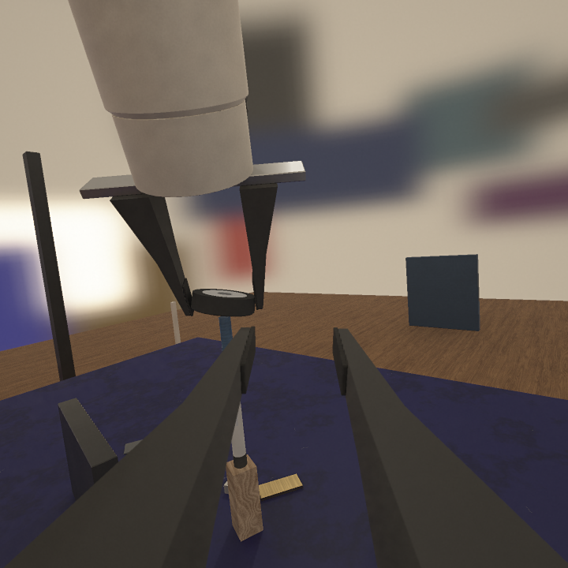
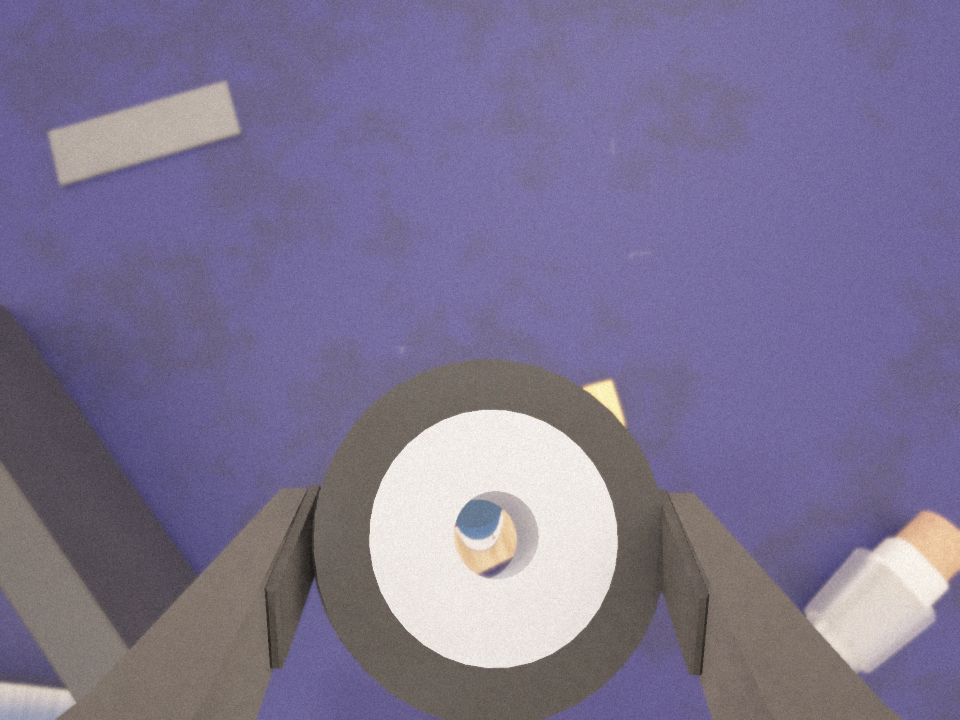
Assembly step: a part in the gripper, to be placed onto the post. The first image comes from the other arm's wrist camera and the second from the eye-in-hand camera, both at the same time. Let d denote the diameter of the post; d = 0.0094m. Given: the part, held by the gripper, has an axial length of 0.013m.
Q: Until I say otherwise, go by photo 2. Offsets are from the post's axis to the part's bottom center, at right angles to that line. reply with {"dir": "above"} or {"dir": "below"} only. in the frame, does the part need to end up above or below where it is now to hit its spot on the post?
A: {"dir": "above"}

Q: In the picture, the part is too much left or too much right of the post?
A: Too much right

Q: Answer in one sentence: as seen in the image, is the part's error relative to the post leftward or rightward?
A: Its error is rightward.

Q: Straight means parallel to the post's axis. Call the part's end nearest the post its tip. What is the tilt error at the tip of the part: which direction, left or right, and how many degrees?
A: Left, 12°
